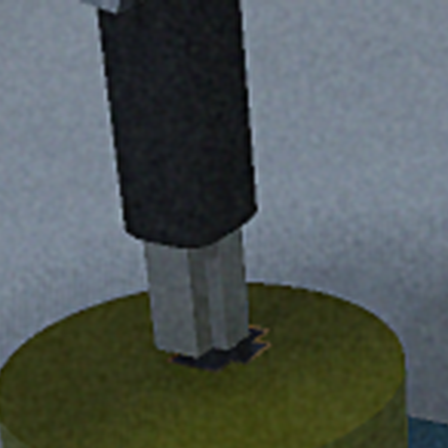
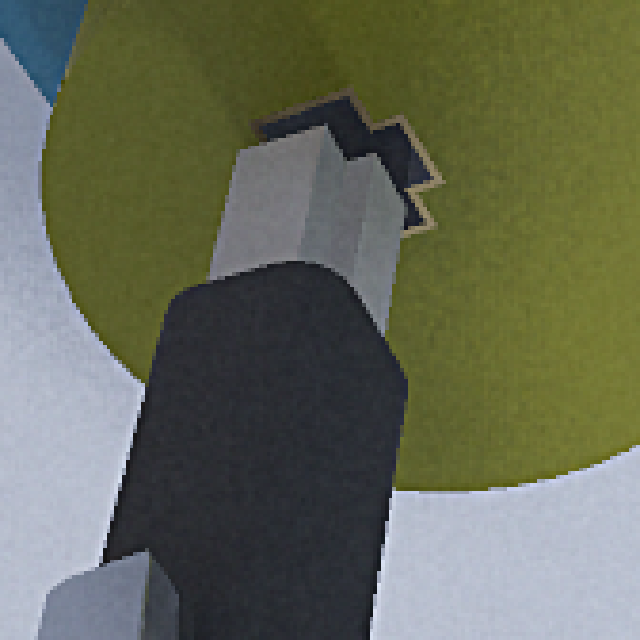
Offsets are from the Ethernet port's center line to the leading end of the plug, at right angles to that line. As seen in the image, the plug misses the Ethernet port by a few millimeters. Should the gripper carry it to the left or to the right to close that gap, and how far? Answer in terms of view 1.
To the right, 1.8 mm
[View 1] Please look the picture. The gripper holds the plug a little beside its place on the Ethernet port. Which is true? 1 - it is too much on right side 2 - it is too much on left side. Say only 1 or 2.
2
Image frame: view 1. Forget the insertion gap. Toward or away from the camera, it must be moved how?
Toward the camera
